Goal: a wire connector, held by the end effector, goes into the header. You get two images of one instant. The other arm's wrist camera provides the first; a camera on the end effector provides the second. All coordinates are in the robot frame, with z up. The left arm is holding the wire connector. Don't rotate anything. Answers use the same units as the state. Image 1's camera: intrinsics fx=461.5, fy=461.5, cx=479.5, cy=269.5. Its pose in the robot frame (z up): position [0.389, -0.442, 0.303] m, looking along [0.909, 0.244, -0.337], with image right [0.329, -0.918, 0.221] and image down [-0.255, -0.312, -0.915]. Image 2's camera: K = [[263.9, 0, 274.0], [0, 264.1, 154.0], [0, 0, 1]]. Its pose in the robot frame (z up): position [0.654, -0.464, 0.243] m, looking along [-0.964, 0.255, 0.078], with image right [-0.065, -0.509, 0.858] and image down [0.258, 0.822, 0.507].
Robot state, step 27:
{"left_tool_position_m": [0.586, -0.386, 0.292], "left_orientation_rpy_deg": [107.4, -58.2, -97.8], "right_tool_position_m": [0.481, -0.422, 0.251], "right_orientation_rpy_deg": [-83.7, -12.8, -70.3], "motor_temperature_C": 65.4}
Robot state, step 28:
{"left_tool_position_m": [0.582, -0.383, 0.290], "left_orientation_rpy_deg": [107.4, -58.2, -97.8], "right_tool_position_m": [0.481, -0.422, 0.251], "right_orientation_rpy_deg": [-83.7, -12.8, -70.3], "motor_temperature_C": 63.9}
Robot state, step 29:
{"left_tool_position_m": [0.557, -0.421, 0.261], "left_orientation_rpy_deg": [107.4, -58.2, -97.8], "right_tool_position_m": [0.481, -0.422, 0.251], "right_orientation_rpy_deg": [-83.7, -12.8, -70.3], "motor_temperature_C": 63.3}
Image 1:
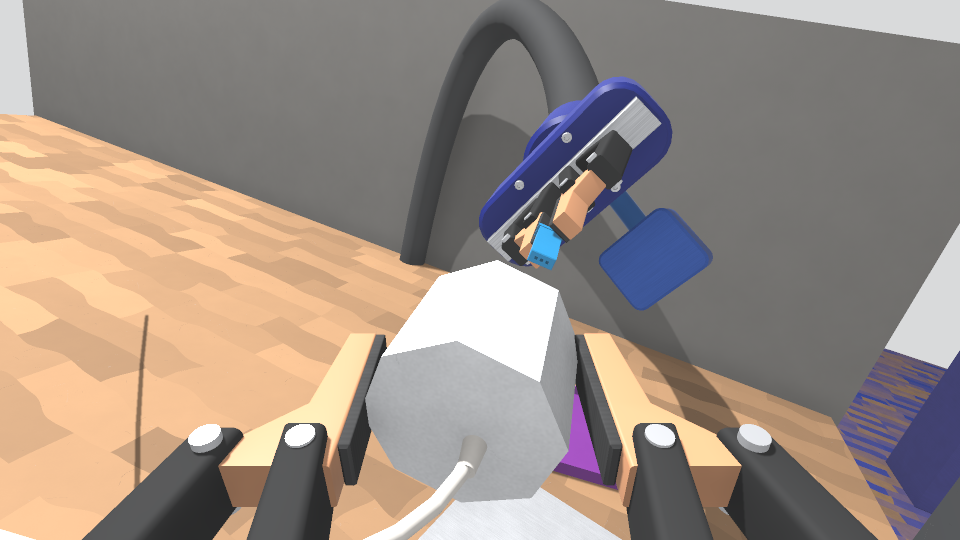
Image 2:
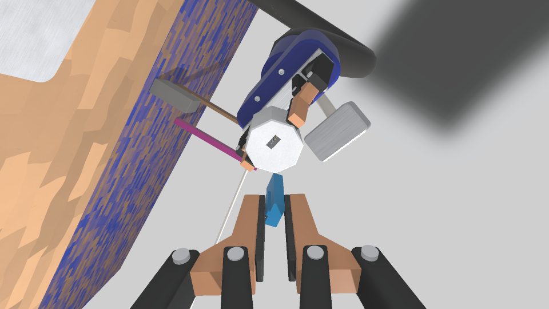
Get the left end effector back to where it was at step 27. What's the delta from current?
[0.029, 0.035, 0.031]

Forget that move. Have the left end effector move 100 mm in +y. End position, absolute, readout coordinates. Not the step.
[0.557, -0.321, 0.261]

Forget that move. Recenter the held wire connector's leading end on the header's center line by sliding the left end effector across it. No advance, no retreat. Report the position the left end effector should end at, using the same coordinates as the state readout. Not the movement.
[0.557, -0.419, 0.262]
